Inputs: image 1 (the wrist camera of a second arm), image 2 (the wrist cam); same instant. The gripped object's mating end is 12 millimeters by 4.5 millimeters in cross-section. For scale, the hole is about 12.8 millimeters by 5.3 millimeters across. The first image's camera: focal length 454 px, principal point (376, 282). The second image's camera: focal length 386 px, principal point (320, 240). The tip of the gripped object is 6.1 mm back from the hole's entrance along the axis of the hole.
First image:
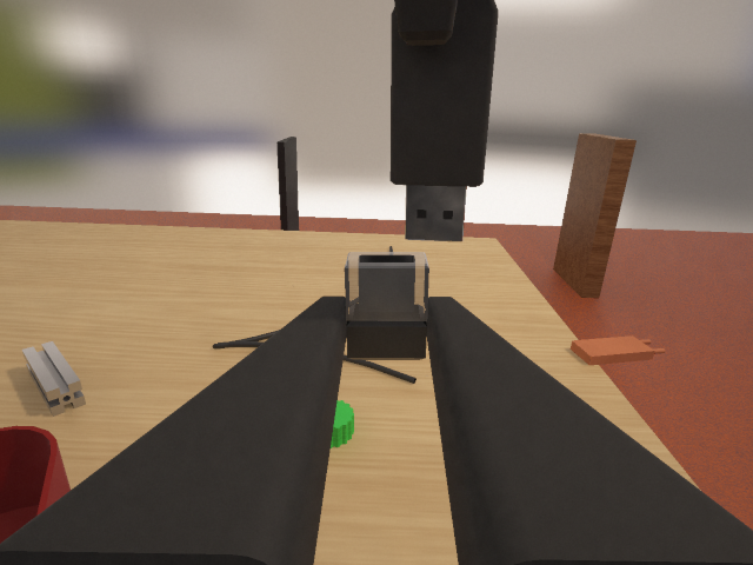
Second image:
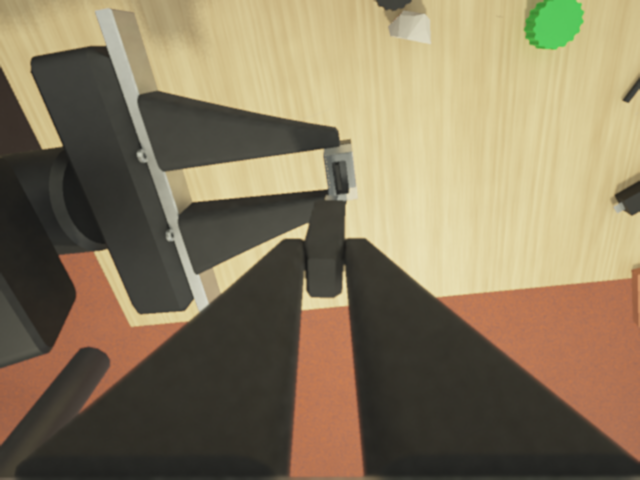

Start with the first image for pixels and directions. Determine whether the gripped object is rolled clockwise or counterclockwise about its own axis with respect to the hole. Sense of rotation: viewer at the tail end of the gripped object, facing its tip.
Clockwise
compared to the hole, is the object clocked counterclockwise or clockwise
clockwise
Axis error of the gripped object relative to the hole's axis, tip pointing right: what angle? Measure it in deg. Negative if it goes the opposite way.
-0.2
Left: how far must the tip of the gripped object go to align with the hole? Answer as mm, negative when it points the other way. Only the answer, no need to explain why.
10.2
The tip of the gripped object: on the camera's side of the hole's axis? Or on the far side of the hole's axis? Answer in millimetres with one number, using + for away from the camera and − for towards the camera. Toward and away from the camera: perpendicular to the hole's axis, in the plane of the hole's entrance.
-3.9
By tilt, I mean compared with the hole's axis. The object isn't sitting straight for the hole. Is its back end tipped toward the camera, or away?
Toward
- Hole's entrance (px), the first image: (386, 258)
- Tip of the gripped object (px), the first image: (433, 237)
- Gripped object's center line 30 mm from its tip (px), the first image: (441, 83)
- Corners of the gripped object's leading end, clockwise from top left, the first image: (406, 233), (462, 235), (462, 242), (404, 240)
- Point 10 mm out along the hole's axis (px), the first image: (386, 215)
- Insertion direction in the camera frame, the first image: [0.01, 0.93, 0.37]
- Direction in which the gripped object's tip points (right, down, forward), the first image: [0.01, 0.91, 0.40]
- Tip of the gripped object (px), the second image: (332, 210)
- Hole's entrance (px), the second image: (340, 178)
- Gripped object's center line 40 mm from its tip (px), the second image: (324, 265)
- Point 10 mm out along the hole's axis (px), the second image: (340, 186)
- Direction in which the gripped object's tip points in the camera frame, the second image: [0.08, -0.45, 0.89]
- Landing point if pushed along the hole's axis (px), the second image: (332, 204)
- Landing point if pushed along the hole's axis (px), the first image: (432, 265)
